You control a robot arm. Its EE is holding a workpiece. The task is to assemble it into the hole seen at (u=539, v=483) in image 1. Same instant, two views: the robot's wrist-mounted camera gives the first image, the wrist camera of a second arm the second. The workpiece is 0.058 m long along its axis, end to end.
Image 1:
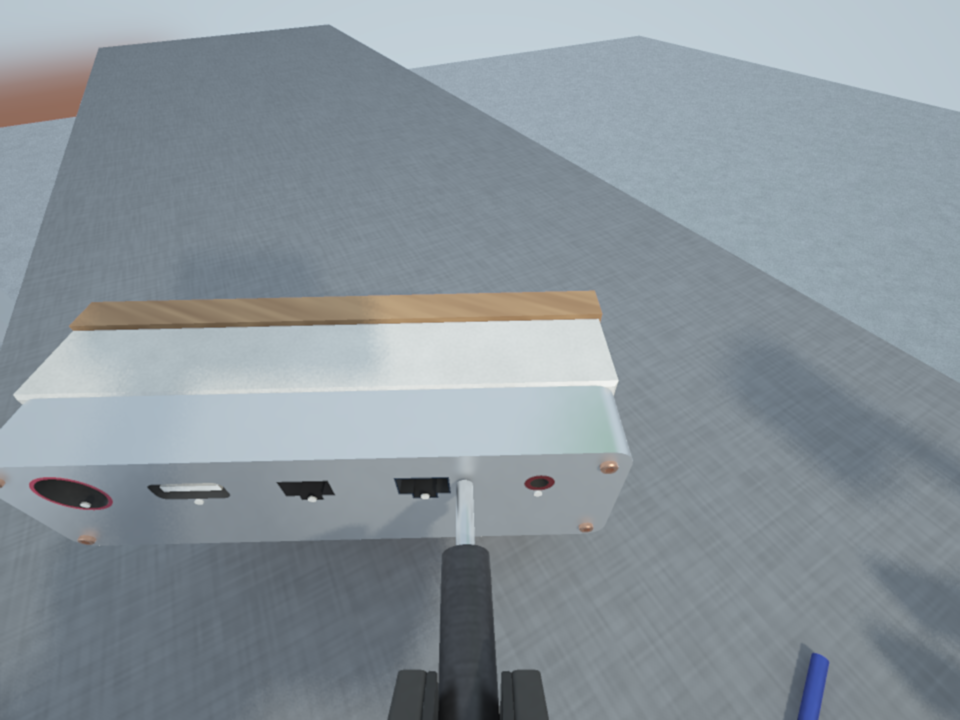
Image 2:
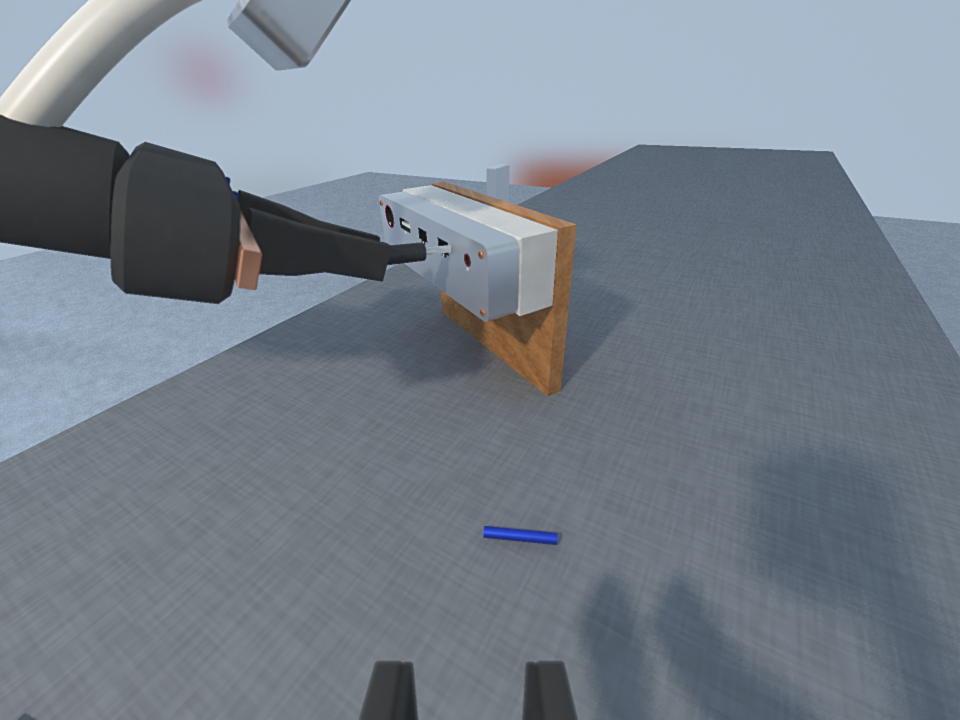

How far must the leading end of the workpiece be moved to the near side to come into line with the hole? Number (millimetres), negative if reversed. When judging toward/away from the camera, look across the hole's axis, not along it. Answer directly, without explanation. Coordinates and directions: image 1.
-2.5
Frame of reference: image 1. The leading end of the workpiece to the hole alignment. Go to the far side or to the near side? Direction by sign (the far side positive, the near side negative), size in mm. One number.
2.5
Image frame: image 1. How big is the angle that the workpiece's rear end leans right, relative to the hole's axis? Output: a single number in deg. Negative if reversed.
2
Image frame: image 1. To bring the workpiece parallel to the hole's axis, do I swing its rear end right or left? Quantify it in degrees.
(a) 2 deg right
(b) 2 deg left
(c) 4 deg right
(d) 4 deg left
b
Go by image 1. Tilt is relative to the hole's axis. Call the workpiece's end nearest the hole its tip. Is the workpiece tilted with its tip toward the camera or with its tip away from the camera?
It's tilted 6° with its tip away from the camera.
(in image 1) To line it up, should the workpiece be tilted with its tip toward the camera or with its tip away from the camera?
Tilt it 6° with its tip toward the camera.
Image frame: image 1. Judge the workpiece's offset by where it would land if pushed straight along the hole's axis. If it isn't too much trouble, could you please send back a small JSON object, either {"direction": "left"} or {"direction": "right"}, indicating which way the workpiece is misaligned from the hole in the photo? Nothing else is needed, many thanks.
{"direction": "left"}
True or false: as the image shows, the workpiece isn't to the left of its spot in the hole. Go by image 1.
False
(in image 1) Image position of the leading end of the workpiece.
(464, 482)
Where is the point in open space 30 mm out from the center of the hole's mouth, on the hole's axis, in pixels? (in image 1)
(557, 622)
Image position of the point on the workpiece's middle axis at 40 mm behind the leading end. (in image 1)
(468, 683)
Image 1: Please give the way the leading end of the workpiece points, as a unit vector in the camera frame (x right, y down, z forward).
[-0.04, -0.63, 0.77]
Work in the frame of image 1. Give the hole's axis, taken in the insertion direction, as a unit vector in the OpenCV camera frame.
[-0.02, -0.72, 0.70]
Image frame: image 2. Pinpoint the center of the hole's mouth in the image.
(467, 260)
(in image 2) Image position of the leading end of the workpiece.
(450, 248)
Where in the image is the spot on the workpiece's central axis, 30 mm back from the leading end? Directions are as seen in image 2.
(402, 253)
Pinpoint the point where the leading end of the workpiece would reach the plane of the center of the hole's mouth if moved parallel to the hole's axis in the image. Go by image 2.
(451, 248)
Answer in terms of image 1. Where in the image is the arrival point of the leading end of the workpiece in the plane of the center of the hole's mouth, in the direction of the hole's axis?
(464, 481)
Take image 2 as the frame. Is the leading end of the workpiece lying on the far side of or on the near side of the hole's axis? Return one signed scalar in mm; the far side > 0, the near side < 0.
16.4
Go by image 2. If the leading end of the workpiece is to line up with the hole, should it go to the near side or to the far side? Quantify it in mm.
near side, 16.4 mm
